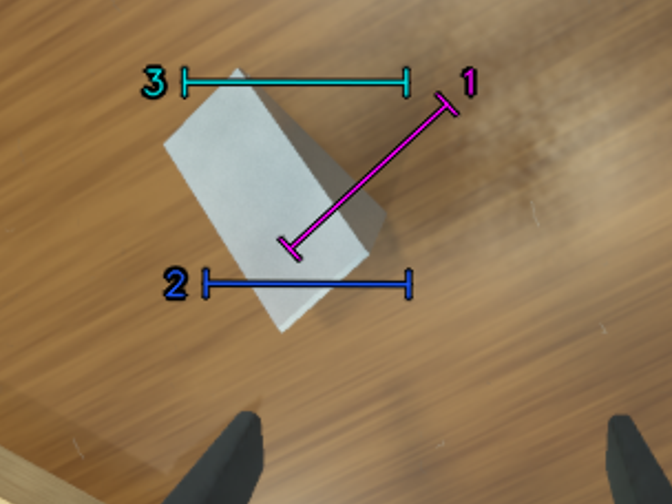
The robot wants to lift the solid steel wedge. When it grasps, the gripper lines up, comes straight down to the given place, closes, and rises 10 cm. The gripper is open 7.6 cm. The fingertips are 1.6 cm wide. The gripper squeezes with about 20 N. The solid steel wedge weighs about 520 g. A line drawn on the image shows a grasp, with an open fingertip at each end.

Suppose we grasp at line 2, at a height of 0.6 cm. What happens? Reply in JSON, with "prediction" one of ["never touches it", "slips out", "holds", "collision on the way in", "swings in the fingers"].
{"prediction": "slips out"}
